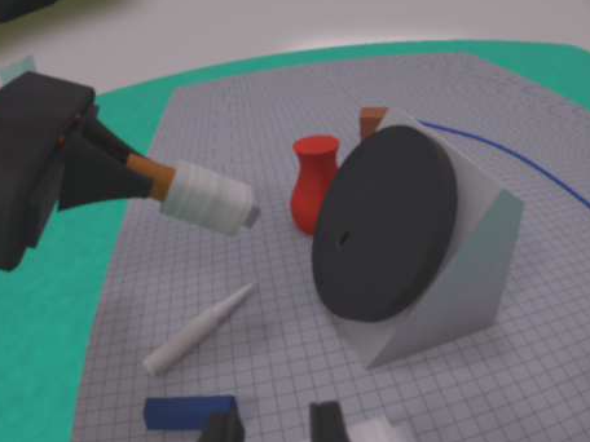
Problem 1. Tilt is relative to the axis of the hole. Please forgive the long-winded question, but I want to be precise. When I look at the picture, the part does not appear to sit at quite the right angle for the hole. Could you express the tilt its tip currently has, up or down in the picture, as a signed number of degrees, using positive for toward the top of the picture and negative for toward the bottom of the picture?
-2.7°
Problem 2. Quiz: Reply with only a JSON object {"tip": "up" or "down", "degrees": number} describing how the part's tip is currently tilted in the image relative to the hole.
{"tip": "down", "degrees": 2.7}
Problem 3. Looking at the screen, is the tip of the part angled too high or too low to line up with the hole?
Too low
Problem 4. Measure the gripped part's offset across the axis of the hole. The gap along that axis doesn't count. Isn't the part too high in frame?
No
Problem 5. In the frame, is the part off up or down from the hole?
down
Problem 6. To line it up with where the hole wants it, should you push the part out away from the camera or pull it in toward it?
Push out
